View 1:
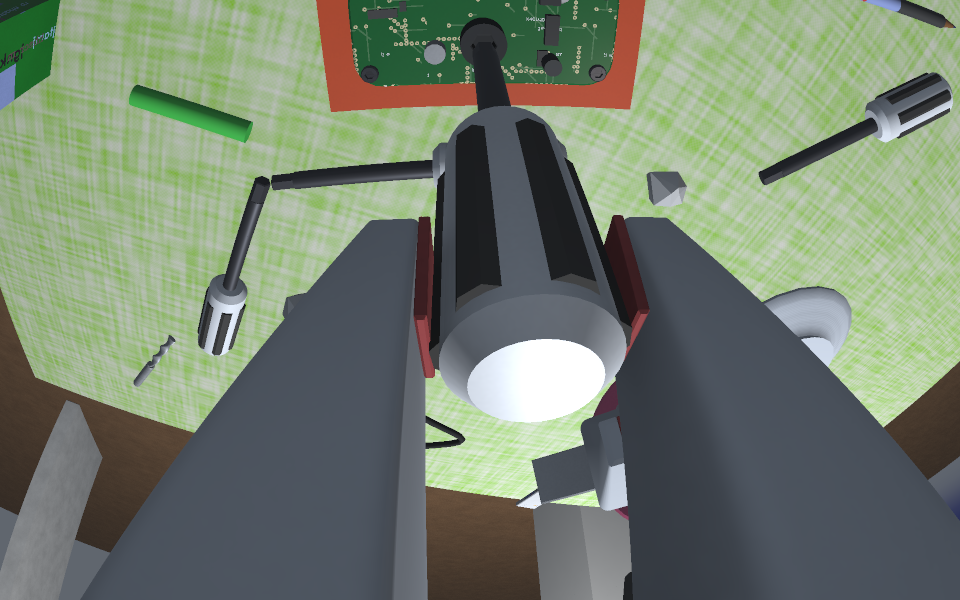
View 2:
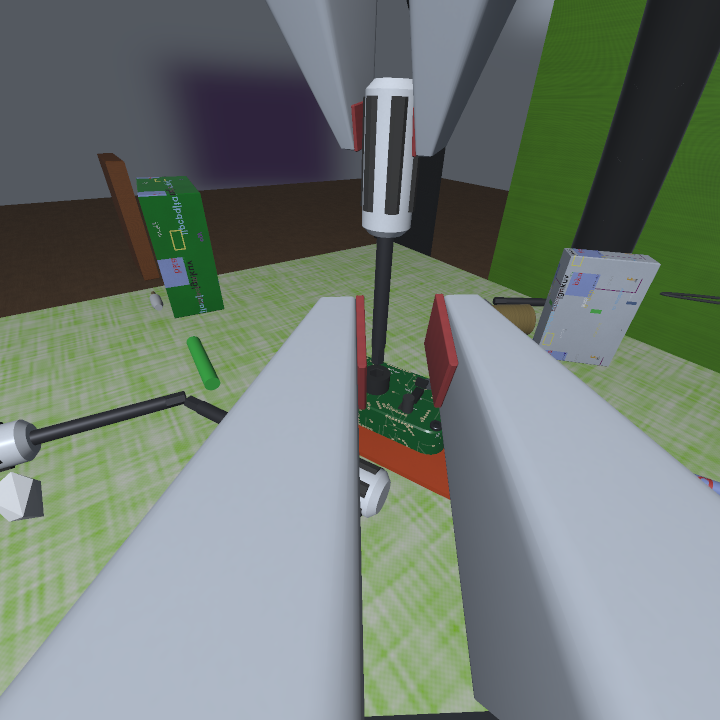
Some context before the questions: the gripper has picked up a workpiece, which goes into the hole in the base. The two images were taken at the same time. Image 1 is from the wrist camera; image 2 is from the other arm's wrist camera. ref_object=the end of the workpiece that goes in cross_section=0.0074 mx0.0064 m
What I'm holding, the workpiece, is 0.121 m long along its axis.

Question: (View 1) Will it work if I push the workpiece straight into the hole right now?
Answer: Yes. It's lined up and straight, so guide it straight in.
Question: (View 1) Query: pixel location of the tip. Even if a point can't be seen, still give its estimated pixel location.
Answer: [484, 51]
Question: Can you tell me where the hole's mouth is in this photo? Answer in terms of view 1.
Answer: [483, 45]
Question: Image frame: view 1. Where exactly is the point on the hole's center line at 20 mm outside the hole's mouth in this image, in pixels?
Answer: [487, 63]
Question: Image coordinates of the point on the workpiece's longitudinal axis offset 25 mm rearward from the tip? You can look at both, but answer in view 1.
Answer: [489, 77]
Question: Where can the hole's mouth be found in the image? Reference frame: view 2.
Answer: [376, 372]
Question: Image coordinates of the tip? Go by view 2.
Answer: [377, 361]
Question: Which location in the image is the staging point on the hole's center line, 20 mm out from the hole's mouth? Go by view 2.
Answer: [378, 341]
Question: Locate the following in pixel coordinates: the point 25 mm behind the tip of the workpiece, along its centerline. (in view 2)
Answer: [380, 320]
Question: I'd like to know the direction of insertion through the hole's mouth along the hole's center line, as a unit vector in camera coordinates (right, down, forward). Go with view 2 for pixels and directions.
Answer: [-0.03, 0.83, 0.56]
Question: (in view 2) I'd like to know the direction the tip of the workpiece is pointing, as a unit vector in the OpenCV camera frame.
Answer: [-0.03, 0.83, 0.56]
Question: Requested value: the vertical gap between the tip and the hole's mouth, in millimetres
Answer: 7.2
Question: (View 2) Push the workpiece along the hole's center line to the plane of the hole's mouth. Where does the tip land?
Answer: [376, 372]
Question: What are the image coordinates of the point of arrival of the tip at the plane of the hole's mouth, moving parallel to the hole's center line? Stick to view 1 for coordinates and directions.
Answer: [483, 45]
